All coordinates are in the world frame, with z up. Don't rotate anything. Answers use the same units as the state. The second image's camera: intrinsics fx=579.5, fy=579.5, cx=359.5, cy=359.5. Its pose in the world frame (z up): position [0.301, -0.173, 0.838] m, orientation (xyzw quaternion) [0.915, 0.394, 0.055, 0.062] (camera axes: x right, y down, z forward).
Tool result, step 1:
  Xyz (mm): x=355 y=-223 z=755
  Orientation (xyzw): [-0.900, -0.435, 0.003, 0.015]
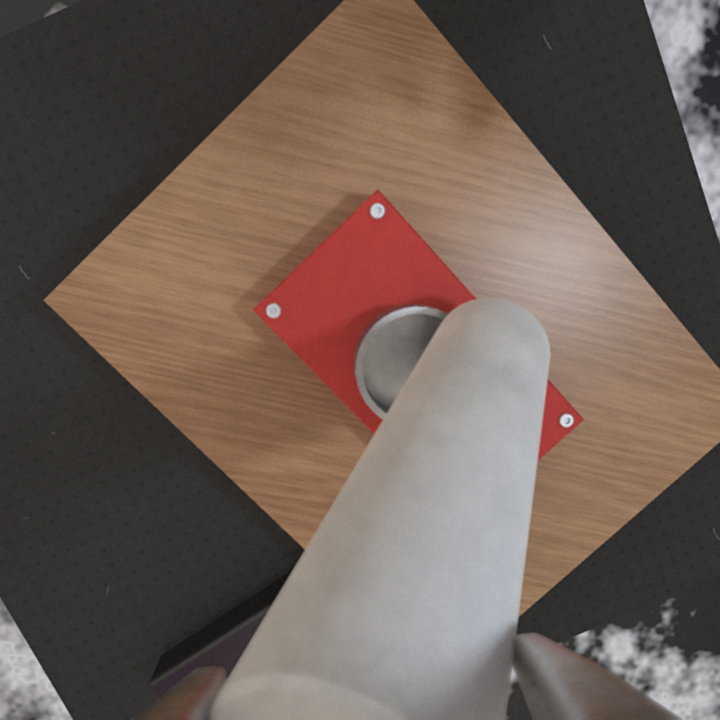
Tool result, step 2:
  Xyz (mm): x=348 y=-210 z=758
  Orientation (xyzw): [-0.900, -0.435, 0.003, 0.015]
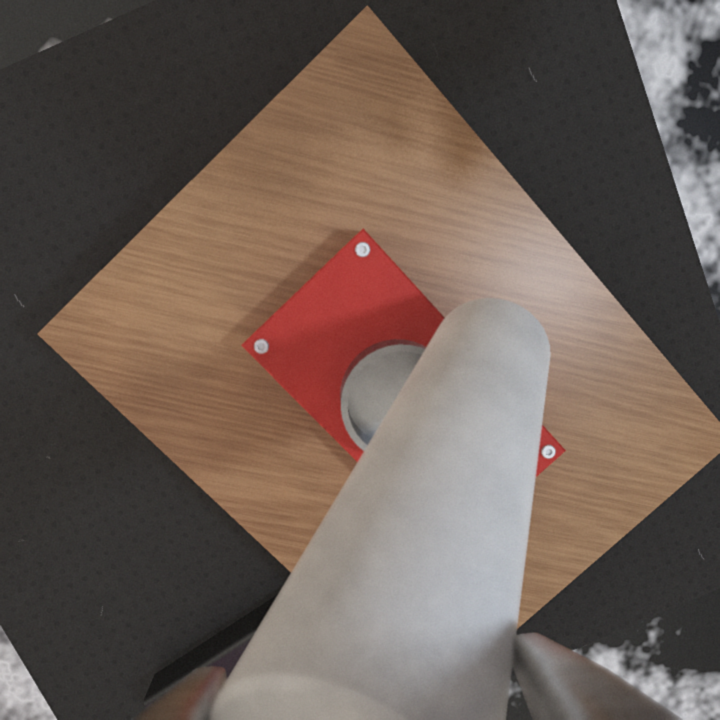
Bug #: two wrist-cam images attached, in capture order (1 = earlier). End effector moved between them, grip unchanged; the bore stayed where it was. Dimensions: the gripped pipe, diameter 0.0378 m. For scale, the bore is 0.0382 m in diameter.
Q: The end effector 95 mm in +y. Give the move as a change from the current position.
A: x=0 y=95 z=0
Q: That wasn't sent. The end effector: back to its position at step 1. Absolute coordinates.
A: x=355 y=-223 z=755
